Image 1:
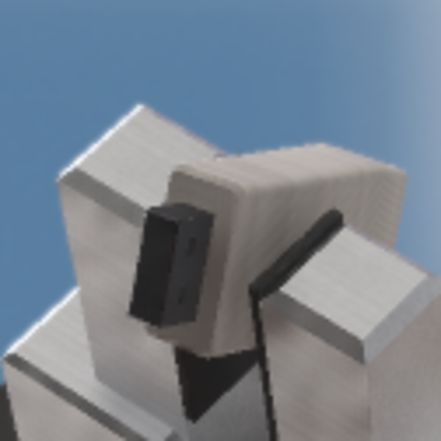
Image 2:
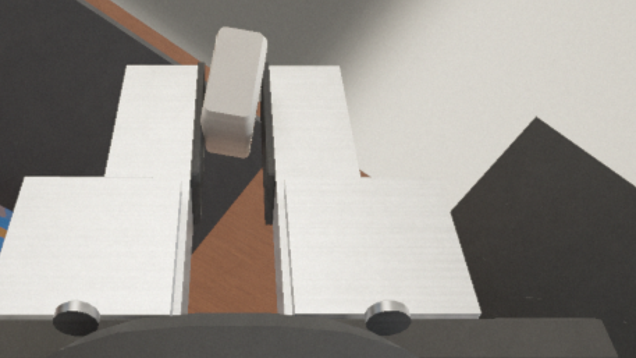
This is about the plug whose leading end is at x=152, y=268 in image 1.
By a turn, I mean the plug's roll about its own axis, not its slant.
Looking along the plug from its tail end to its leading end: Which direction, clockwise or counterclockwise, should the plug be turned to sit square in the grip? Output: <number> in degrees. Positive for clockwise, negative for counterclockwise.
-10
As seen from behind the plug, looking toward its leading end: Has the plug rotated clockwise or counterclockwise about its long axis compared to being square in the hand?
Clockwise
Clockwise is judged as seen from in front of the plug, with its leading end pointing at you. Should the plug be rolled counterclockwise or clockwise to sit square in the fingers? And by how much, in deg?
Clockwise, 10°
